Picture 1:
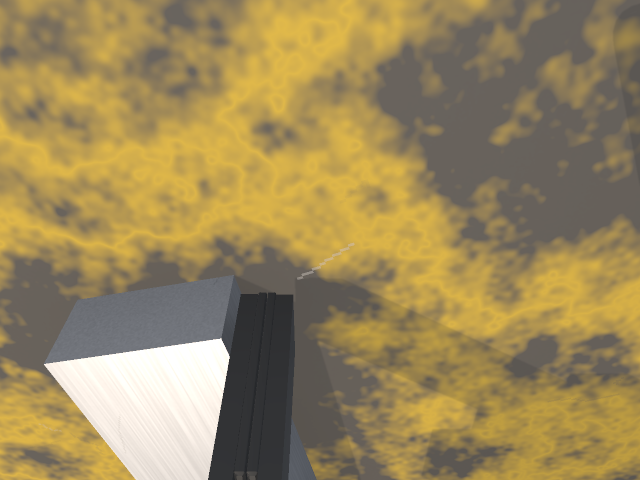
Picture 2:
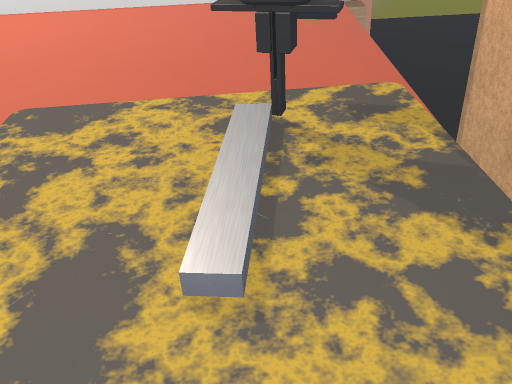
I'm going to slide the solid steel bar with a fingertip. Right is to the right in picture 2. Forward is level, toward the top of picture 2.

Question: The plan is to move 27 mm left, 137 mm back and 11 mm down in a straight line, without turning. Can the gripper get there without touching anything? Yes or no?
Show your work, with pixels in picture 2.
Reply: Path of the gripper's tip: (278, 112) to (251, 197)
Height above the table: 11 mm to 0 mm
After 9 mm, a finger hits the solid steel bar at (270, 111).
Answer: No
